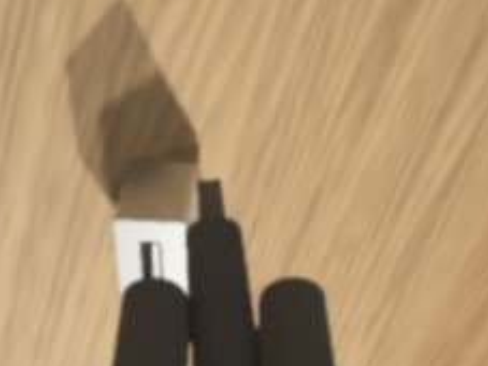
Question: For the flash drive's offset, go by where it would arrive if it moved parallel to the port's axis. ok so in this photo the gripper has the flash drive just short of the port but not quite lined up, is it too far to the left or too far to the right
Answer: too far to the right
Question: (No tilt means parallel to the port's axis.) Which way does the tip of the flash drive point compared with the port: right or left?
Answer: Left
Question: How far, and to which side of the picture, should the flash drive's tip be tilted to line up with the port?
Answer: 8° to the right
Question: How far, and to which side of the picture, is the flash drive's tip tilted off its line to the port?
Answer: 8° to the left
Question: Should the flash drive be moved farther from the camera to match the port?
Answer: Yes
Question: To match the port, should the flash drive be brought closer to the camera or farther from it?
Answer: Farther
